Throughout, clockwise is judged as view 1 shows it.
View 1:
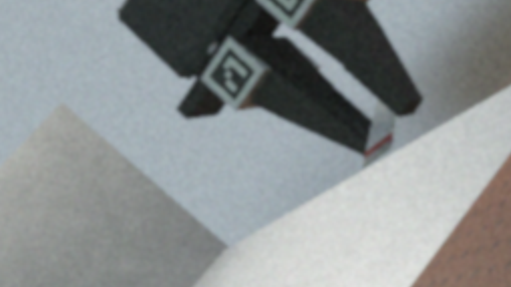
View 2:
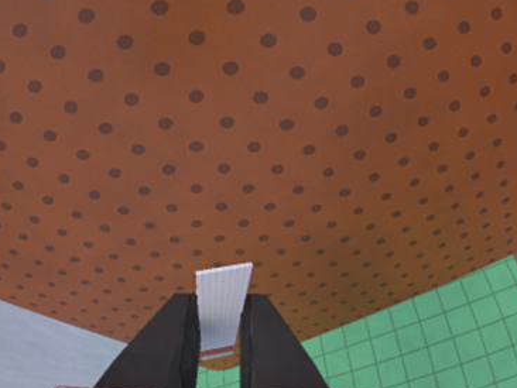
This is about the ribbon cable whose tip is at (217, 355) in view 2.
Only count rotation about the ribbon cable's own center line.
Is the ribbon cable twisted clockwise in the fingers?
yes
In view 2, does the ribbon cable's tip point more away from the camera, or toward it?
away
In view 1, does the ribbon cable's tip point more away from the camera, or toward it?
toward
